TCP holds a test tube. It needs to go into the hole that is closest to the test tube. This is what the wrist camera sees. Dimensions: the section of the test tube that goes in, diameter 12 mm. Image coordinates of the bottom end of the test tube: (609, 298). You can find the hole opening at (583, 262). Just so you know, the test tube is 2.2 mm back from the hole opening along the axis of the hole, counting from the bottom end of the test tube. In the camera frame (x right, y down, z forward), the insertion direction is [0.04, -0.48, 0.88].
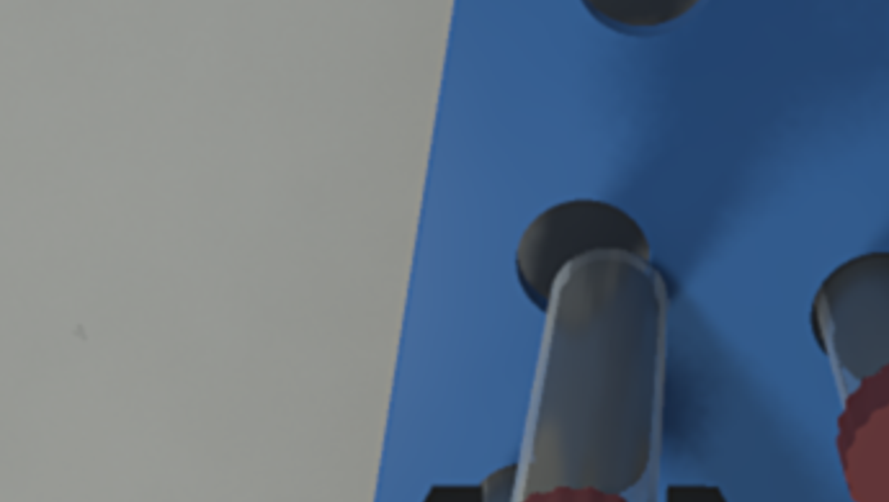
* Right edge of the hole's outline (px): (651, 261)
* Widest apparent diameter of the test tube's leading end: 106 px
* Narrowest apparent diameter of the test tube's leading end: 95 px
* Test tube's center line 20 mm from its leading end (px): (598, 388)
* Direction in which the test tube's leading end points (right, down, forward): [0.10, -0.48, 0.87]
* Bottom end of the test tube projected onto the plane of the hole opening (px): (609, 289)

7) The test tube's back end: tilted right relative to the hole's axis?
No

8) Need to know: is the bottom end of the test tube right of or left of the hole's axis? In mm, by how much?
3 mm right

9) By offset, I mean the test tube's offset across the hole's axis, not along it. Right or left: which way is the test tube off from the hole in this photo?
It's off to the right.

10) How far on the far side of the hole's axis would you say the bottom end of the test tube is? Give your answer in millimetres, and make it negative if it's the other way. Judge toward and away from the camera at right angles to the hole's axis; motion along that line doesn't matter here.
3

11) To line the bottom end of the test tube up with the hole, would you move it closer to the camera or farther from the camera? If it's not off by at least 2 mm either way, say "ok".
Closer
